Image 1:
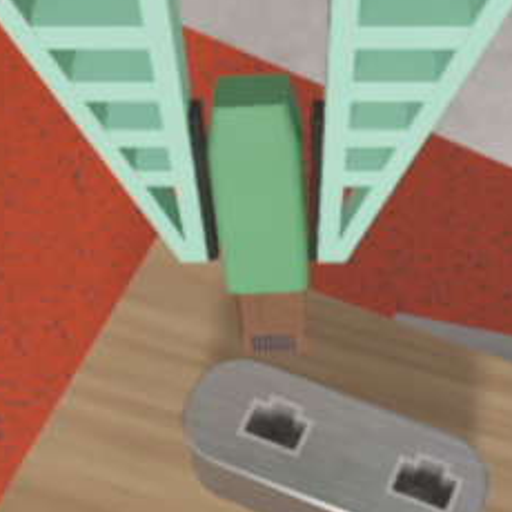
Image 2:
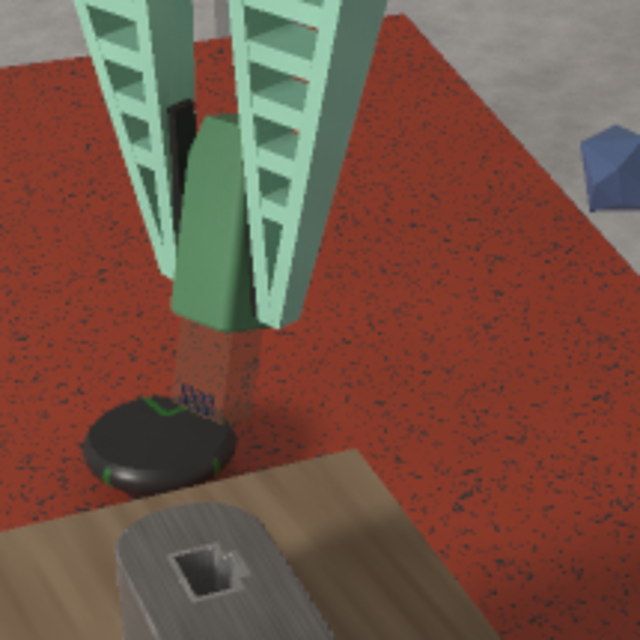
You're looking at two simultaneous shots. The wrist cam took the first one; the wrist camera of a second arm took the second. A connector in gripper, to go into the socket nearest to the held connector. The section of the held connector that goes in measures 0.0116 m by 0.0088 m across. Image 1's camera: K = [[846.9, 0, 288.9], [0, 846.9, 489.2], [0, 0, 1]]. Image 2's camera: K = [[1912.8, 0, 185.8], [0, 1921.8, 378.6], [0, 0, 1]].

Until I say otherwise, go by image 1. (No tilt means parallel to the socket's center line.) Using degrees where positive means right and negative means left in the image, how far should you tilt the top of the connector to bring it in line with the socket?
2.9°

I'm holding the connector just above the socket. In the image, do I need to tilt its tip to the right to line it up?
No

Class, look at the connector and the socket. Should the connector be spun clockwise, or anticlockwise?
clockwise

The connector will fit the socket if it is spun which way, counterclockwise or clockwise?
clockwise

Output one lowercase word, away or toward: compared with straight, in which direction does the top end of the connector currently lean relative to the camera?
away

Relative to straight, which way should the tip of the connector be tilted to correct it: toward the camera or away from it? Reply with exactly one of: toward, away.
away

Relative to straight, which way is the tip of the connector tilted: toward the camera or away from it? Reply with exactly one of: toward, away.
toward

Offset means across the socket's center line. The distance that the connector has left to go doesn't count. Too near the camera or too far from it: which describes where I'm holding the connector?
Too far from it.

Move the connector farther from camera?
No

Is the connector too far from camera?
Yes
